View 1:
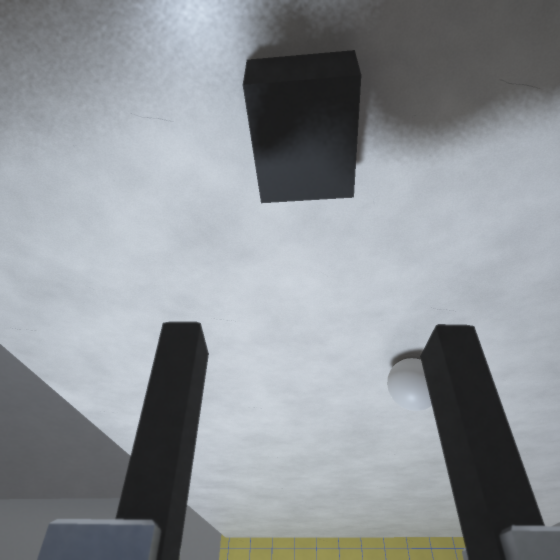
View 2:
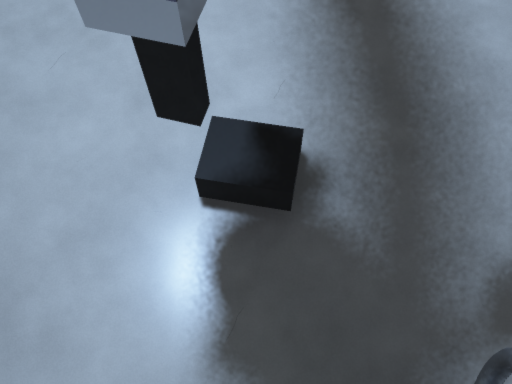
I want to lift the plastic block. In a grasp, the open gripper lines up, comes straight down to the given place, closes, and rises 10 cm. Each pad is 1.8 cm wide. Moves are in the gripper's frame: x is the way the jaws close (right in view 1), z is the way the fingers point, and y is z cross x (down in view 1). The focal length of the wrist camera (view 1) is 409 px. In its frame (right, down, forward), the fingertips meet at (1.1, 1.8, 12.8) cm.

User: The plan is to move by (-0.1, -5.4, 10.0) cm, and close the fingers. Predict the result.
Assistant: The fingers miss it, and close on air.

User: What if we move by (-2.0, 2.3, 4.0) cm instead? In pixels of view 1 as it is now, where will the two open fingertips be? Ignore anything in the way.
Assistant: (178, 284) and (343, 286)

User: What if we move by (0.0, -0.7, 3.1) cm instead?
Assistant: (214, 249) and (412, 251)

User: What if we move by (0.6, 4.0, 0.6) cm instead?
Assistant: (237, 377) and (410, 379)

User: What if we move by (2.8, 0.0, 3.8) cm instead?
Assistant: (293, 249) and (478, 250)

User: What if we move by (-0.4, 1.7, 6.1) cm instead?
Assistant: (219, 239) and (375, 241)

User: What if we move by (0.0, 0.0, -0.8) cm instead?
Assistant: (202, 358) and (432, 360)

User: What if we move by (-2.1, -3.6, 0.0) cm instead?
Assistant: (101, 253) and (381, 255)
